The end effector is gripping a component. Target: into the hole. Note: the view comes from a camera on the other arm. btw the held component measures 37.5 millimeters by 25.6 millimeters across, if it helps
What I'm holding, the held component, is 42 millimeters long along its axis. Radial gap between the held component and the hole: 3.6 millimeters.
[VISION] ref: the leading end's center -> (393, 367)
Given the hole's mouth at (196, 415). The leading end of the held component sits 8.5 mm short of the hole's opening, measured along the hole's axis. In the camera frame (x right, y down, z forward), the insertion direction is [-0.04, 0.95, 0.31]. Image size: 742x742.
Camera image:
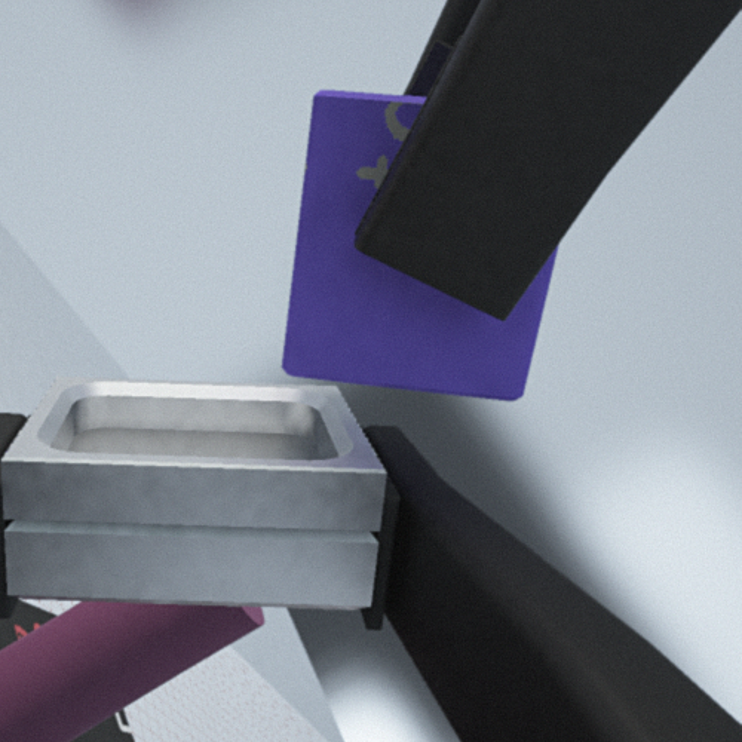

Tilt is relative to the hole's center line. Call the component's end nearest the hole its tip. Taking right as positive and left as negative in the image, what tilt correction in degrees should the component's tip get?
3°
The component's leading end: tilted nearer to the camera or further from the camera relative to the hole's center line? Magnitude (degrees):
further, 2 degrees
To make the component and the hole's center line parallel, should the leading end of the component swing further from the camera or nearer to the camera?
nearer
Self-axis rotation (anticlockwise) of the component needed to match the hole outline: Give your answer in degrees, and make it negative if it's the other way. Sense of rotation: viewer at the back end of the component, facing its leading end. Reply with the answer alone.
8
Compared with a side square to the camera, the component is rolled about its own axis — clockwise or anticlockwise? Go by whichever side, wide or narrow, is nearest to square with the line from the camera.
anticlockwise
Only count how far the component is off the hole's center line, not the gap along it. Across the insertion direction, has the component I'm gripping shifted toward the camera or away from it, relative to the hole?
It has shifted away from the camera.
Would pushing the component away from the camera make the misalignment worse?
Yes
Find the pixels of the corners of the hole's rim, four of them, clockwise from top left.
(77, 383), (316, 392), (346, 456), (42, 446)
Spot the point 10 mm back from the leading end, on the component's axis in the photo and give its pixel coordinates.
(403, 309)
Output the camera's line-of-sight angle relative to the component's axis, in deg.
74 degrees
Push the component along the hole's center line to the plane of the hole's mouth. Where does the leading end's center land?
(387, 414)
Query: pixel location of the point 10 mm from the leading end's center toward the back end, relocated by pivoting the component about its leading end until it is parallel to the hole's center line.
(400, 309)
